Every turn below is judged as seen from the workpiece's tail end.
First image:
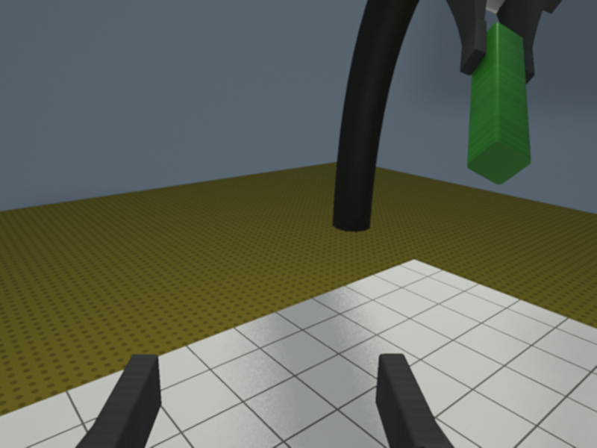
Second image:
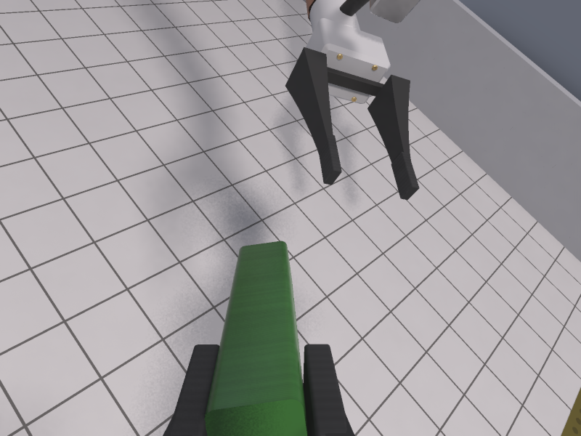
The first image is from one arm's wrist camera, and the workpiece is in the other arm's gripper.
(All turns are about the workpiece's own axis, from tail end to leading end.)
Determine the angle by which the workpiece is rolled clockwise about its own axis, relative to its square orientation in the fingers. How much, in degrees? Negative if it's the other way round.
-8.7
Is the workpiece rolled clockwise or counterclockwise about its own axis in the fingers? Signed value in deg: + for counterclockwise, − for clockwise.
8.7
